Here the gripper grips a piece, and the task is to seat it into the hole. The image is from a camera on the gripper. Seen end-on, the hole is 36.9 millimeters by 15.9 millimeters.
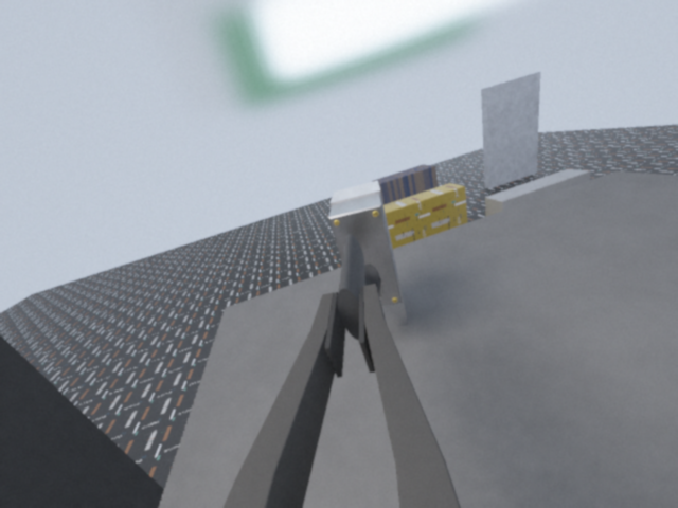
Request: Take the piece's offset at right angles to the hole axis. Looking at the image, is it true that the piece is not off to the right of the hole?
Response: Yes
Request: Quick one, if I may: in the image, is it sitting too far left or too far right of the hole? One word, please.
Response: left
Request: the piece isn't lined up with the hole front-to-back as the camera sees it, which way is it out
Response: forward, toward the camera
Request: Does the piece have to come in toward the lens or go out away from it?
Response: out
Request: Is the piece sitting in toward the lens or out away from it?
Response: in
